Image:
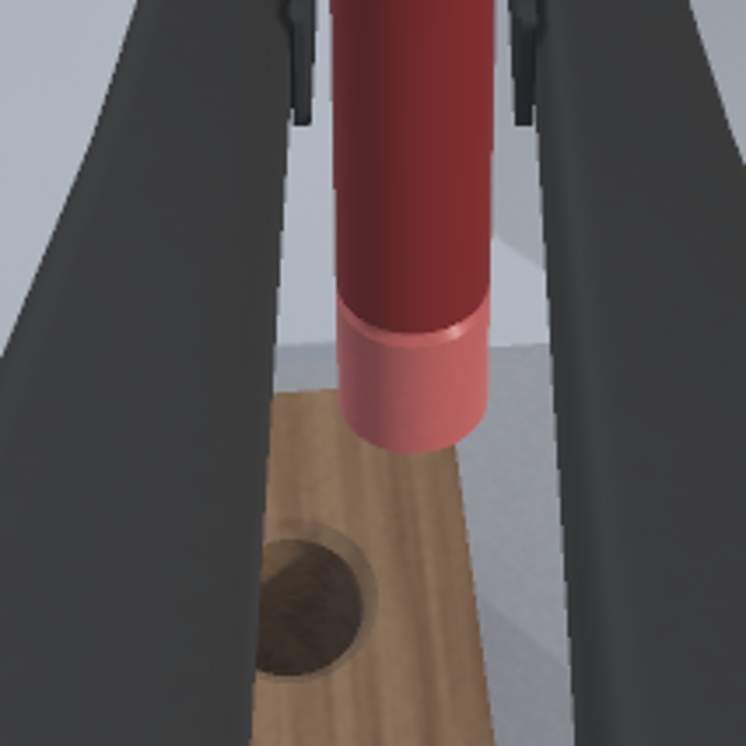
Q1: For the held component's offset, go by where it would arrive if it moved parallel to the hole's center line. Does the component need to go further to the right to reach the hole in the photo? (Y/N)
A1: N

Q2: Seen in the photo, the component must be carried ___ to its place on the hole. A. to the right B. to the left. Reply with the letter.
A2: B

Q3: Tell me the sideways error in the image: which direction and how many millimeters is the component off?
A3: Right, 7 mm

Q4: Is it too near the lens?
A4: No

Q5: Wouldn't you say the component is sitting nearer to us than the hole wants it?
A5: No

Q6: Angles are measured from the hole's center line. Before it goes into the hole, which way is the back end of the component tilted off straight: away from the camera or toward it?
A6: The back end is tilted 8.9° away from the camera.

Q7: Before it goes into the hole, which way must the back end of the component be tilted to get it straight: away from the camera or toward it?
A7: The back end must be tilted 8.9° toward the camera.

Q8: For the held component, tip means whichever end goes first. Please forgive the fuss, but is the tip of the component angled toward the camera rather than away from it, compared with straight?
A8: Yes
